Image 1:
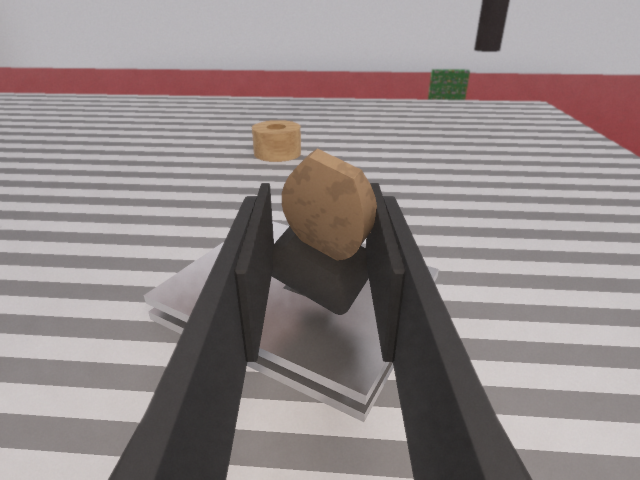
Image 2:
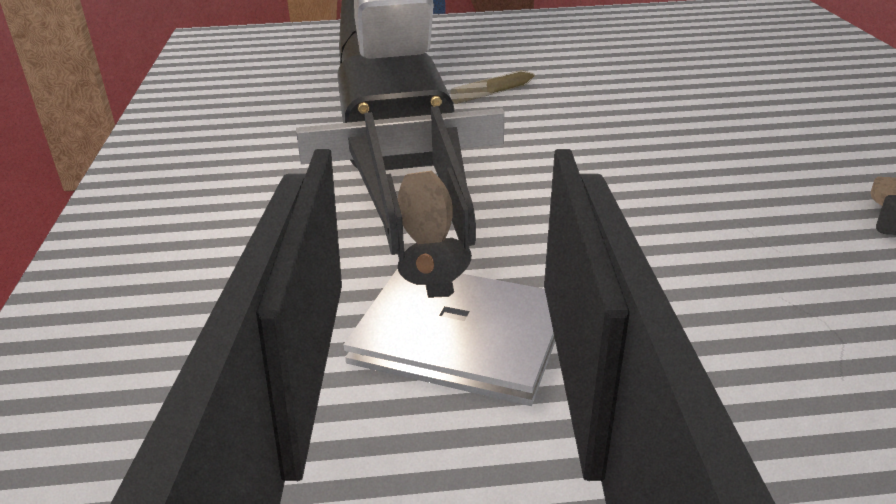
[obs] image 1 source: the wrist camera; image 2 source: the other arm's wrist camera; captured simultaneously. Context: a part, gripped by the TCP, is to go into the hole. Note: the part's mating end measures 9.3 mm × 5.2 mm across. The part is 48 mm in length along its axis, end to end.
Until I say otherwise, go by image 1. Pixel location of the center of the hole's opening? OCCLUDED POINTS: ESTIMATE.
[303, 287]
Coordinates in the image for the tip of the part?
[315, 290]
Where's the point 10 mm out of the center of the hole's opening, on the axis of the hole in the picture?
[302, 259]
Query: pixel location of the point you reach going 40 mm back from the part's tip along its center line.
[330, 193]
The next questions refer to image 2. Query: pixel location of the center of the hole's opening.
[454, 313]
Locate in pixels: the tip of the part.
[441, 295]
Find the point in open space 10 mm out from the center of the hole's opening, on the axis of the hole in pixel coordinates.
[453, 292]
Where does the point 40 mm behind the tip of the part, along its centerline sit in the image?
[422, 194]
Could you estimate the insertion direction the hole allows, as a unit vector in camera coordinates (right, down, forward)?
[0.03, 0.83, 0.55]
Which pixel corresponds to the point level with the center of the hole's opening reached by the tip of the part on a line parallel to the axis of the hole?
[441, 304]
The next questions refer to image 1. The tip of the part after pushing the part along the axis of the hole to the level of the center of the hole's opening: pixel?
[315, 302]
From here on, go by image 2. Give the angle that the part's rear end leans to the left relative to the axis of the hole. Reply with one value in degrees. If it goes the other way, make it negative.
8
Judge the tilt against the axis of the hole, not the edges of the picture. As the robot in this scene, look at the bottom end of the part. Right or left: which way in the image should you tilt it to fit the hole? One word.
left
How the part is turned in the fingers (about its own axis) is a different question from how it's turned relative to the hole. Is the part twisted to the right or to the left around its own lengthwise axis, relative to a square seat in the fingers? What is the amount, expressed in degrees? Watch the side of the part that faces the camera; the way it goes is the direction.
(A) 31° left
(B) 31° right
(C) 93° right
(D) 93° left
A
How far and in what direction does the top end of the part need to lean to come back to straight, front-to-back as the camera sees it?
22° toward the camera
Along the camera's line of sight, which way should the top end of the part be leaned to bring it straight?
Toward the camera
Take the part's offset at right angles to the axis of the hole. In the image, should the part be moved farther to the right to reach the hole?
Yes
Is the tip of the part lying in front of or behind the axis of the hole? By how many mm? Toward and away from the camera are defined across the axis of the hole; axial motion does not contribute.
Behind, 6.1 mm
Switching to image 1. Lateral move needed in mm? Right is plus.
-3.6 mm
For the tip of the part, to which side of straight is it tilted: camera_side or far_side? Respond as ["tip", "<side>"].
["tip", "far_side"]
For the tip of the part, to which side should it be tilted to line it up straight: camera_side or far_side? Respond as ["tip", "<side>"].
["tip", "camera_side"]
